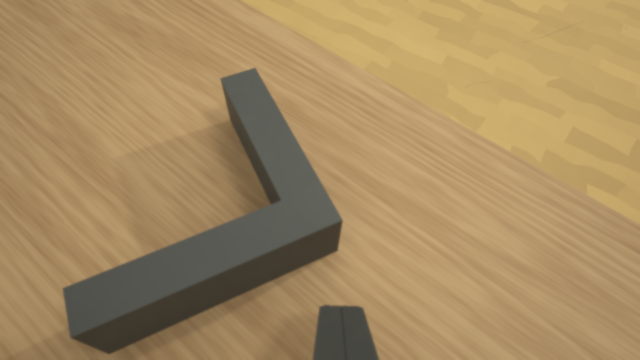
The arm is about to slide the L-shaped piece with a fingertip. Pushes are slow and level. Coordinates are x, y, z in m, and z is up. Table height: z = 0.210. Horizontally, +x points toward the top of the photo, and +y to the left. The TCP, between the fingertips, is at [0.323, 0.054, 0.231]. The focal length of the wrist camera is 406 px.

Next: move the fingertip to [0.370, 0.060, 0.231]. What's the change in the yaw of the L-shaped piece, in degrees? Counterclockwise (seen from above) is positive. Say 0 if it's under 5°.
18

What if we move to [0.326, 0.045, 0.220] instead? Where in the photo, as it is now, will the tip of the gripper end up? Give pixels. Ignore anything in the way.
[365, 309]

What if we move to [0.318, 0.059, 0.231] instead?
[326, 325]

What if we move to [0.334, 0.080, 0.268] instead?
[255, 232]

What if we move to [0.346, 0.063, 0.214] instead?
[313, 262]
